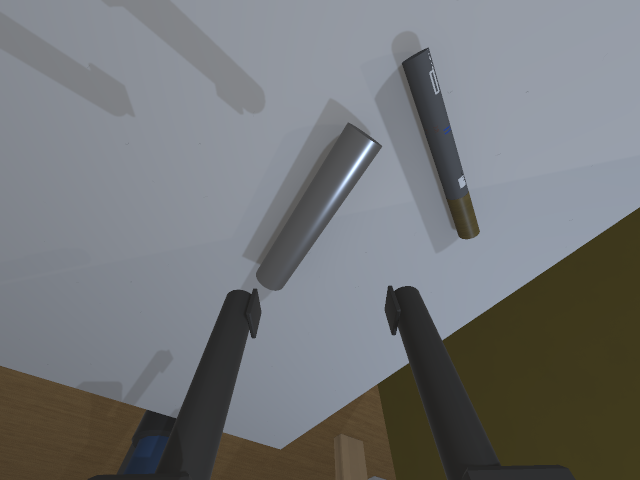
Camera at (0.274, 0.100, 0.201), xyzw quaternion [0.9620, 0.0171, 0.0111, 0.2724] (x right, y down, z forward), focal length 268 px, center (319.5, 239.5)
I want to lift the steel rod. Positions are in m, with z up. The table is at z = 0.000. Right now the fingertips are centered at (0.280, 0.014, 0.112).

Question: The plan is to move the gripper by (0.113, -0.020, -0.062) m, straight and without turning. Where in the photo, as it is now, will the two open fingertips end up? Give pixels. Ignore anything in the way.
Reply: (440, 261) and (521, 259)

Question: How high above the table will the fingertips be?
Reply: 0.050 m

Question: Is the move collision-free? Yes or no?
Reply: Yes

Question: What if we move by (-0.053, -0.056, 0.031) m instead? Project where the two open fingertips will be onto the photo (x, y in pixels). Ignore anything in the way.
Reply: (140, 437) and (265, 435)

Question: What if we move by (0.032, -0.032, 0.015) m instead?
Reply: (328, 374) and (450, 371)

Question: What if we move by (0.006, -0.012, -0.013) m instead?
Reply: (277, 298) and (387, 296)

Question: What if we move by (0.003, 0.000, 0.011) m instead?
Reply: (262, 318) and (398, 315)

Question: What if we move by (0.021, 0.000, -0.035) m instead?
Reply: (308, 257) and (409, 255)

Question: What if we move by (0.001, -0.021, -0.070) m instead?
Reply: (280, 252) and (360, 250)

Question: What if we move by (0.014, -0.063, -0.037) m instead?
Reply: (297, 328) and (379, 326)

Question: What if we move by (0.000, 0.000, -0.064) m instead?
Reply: (277, 230) and (364, 228)
